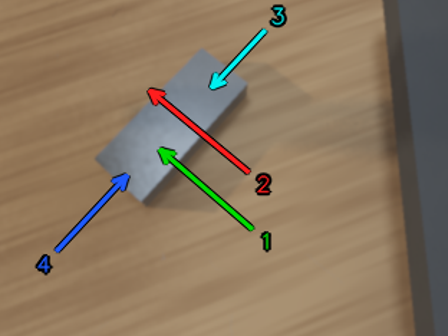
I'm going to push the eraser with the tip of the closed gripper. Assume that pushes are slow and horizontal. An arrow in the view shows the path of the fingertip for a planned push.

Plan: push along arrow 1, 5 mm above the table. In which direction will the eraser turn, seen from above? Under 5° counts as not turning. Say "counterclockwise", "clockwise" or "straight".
clockwise
